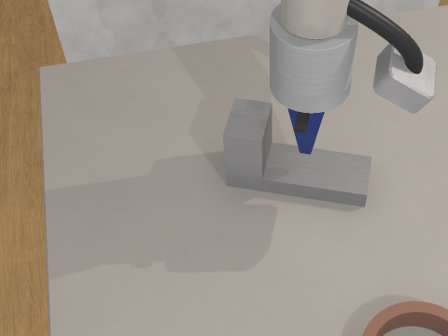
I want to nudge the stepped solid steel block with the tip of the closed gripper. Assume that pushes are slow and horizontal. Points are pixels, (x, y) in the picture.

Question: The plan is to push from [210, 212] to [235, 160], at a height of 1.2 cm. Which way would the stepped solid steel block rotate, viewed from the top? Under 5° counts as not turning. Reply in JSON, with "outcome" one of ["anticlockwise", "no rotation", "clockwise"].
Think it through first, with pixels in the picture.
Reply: In the picture, it goes mostly up.
The center of mass is at [278, 157]. Projected to the push's height, it's at [277, 165].
The push's line passes left of the center of mass.
Pushing up, left of the center of mass, turns it clockwise.
Answer: {"outcome": "clockwise"}
